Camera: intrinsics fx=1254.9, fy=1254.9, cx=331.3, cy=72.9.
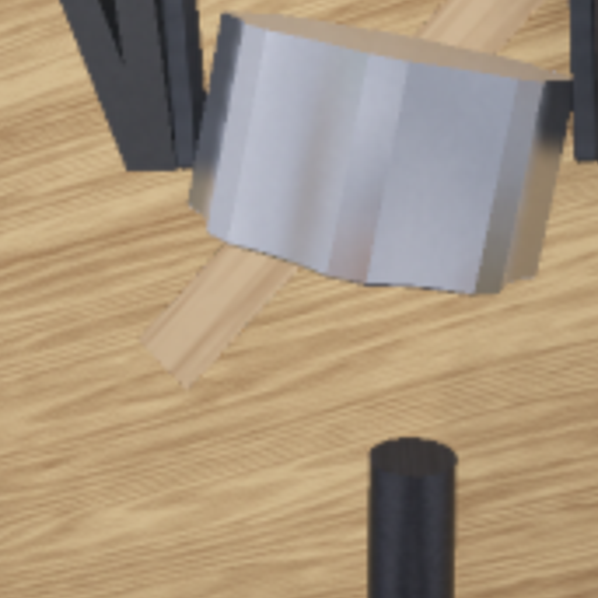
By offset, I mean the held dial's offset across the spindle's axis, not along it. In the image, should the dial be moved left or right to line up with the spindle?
Right

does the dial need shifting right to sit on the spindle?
yes

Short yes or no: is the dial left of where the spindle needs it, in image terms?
Yes

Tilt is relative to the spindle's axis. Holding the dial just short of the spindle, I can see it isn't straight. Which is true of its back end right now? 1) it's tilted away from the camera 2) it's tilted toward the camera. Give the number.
1

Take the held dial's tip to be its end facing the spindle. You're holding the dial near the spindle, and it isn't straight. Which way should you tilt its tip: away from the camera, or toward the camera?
away

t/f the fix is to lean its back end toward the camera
true

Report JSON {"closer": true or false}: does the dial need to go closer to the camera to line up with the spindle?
{"closer": false}

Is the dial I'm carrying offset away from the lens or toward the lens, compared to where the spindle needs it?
It's offset toward the lens.

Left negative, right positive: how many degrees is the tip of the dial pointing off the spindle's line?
-10.2°
